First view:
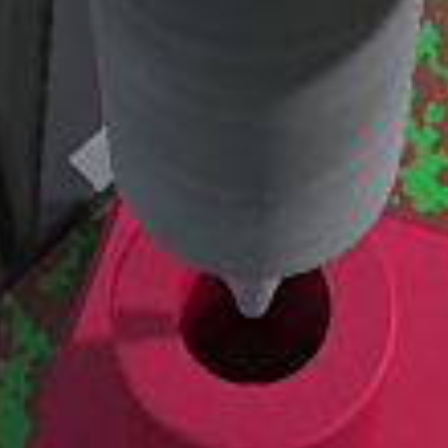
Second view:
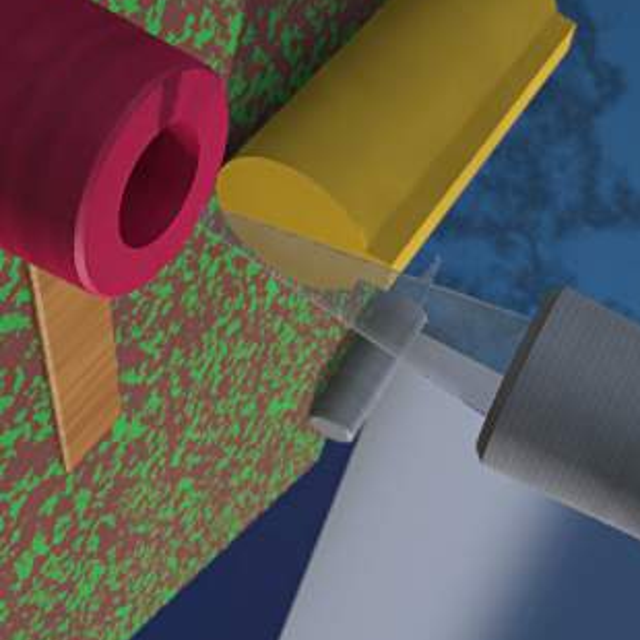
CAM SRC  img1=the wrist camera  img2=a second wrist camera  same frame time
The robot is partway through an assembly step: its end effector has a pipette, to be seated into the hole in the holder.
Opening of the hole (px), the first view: [253, 306]
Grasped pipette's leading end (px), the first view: [252, 303]
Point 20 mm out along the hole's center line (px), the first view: [254, 204]
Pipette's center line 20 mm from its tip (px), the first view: [254, 184]
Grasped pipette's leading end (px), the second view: [202, 214]
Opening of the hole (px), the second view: [160, 186]
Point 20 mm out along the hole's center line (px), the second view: [406, 315]
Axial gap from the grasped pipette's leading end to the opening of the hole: 4 mm
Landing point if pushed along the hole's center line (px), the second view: [153, 189]
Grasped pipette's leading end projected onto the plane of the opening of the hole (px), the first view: [252, 320]
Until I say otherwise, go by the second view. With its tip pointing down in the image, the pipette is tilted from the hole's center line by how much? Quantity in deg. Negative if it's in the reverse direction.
1.3
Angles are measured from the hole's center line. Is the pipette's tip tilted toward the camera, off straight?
Yes.
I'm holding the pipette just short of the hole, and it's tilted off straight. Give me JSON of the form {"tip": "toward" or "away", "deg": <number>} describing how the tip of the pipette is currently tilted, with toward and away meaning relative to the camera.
{"tip": "toward", "deg": 2.0}
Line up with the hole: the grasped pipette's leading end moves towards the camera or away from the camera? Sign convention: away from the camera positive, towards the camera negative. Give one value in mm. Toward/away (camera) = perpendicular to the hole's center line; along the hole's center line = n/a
1
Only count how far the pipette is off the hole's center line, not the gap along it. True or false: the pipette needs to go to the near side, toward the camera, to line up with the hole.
False
